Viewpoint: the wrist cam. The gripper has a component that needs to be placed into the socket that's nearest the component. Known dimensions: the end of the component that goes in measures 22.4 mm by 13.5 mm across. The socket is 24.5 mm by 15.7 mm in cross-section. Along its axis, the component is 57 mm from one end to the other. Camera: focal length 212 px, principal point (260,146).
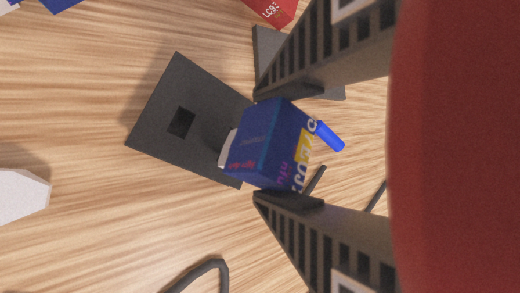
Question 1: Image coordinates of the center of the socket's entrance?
(233,148)

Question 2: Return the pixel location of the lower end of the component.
(225,153)

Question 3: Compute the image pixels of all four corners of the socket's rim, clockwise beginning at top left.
(230,127), (248,137), (236,169), (216,160)

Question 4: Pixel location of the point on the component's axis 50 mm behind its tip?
(278,145)

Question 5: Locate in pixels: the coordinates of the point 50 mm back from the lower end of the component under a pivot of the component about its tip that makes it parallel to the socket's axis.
(273,154)

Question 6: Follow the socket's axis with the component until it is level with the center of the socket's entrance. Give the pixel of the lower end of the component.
(220,153)

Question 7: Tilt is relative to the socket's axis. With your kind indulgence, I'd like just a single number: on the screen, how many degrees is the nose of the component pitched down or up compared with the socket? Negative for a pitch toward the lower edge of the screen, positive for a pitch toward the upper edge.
-4°

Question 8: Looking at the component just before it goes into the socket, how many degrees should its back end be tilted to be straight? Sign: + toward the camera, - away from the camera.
+4°

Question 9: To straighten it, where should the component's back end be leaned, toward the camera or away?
It should be leaned toward the camera.

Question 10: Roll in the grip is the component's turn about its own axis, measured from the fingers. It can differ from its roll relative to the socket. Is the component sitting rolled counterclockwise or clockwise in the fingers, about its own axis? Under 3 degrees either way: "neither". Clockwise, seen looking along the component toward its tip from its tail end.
clockwise

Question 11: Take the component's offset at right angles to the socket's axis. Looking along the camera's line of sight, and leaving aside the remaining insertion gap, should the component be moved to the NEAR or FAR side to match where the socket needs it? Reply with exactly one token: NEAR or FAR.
FAR

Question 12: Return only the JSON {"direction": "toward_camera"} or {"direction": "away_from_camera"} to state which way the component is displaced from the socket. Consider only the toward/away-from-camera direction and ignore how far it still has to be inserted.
{"direction": "toward_camera"}
